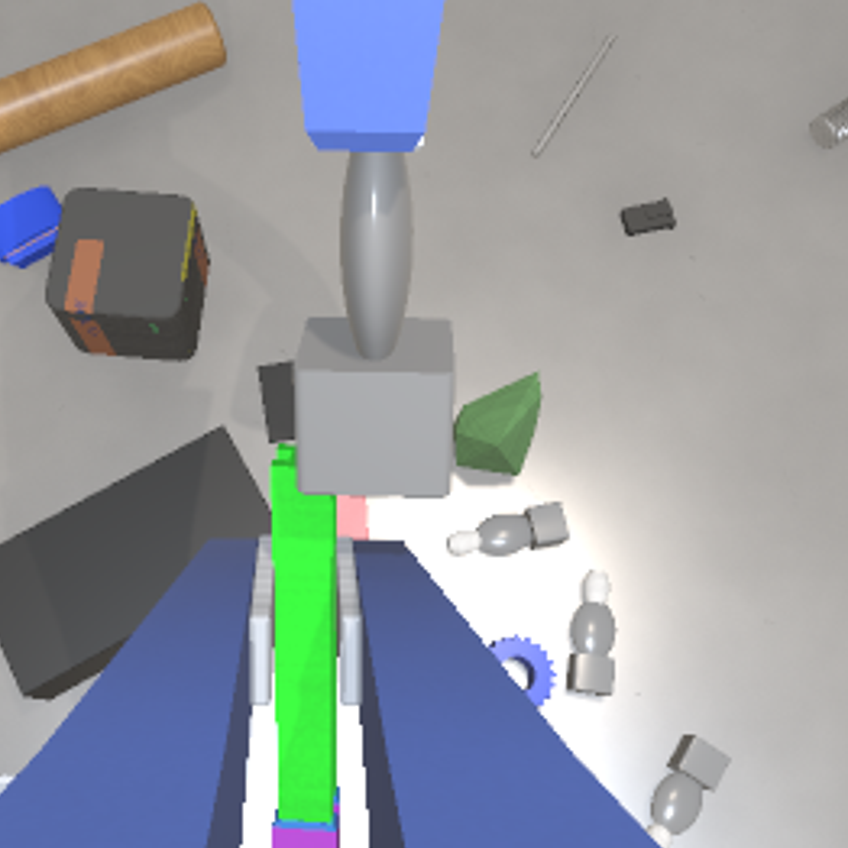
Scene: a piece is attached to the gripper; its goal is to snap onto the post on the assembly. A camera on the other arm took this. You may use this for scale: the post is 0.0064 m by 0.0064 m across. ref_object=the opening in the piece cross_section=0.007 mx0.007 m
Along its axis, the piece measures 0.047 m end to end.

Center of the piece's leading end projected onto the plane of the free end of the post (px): (375, 469)

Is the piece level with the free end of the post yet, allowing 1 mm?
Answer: Yes

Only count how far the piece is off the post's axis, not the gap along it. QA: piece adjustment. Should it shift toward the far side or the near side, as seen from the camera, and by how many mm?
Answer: Far side, 4 mm

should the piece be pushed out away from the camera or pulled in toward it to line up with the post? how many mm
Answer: pushed out away from the camera, 4 mm
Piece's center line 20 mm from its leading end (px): (376, 279)

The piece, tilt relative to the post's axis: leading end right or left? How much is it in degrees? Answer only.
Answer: 0.5° right

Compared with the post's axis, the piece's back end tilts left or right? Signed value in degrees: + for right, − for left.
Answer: -0.5
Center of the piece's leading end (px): (375, 462)
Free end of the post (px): (303, 455)

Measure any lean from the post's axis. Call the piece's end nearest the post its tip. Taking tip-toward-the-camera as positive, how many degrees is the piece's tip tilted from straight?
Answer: -4.8 degrees

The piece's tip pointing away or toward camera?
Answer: away
